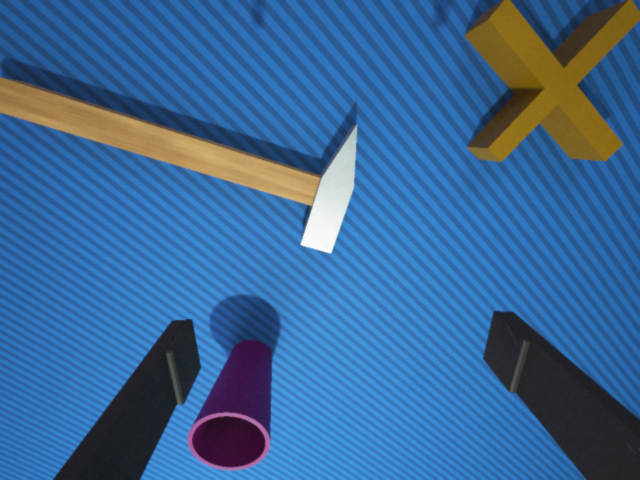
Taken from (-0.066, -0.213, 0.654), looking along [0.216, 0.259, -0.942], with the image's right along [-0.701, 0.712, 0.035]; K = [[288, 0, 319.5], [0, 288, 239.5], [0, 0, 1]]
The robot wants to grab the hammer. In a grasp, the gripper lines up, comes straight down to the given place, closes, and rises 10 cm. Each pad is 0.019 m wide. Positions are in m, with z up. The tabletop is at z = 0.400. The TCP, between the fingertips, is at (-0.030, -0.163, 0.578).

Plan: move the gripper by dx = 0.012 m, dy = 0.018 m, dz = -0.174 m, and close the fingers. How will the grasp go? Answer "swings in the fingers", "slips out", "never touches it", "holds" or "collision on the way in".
swings in the fingers

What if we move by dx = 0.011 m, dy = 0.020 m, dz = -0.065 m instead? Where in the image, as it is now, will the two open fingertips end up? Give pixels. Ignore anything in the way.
(259, 296) and (424, 292)

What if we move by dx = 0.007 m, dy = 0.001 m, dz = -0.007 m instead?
(195, 343) and (460, 336)
